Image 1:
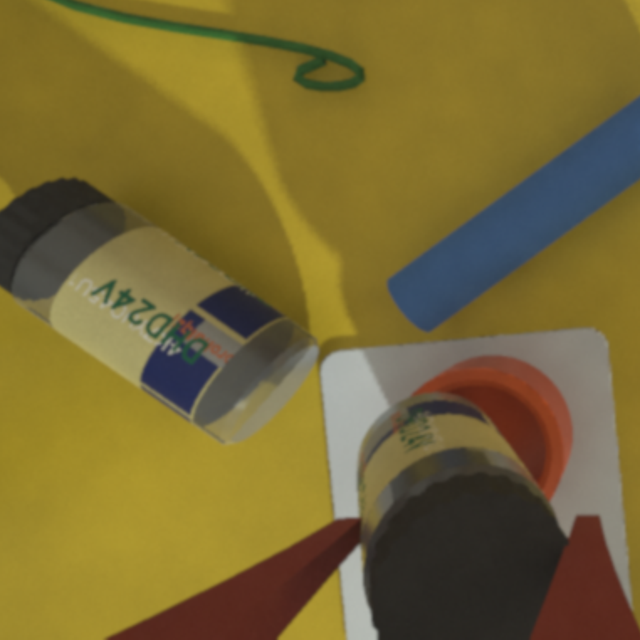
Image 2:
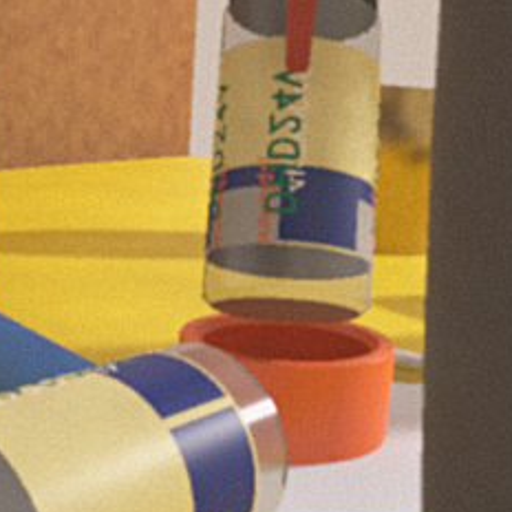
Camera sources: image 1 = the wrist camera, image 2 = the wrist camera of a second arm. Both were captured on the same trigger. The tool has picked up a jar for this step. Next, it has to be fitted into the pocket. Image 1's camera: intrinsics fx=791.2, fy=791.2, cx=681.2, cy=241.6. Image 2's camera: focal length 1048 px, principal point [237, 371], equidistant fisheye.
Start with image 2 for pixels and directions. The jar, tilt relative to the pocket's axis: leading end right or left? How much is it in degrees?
1° right

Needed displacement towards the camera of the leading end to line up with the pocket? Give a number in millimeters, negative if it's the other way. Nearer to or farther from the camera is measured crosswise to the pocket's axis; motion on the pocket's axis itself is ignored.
-11

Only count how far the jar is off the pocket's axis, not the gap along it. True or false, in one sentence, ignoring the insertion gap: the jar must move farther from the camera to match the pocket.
True, it must move farther from the camera.

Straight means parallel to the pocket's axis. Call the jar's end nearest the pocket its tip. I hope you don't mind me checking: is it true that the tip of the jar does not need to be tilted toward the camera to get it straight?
Yes

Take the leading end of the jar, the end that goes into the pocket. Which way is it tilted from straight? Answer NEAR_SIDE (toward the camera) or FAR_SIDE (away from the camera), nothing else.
NEAR_SIDE

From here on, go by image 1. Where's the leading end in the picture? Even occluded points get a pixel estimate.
[429, 458]

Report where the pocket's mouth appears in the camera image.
[475, 455]

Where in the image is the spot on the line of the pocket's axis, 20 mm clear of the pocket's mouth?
[457, 476]

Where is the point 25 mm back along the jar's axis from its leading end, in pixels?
[440, 486]

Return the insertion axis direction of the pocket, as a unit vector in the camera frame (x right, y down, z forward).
[-0.02, -0.02, 1.00]

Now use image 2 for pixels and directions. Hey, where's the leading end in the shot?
[285, 311]

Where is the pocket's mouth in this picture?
[287, 335]

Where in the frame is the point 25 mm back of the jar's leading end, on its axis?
[291, 204]

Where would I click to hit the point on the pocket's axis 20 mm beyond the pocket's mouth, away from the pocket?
[293, 253]

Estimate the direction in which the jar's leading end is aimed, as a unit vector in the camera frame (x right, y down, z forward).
[-0.07, 0.99, -0.10]

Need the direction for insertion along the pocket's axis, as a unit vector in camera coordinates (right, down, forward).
[-0.06, 0.96, 0.28]

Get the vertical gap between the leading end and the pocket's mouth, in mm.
9

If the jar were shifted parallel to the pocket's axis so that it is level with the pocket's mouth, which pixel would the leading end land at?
[282, 347]

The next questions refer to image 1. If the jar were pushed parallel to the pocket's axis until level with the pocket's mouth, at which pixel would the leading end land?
[438, 450]

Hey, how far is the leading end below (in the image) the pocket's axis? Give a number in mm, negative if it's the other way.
-1

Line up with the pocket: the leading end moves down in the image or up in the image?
Down
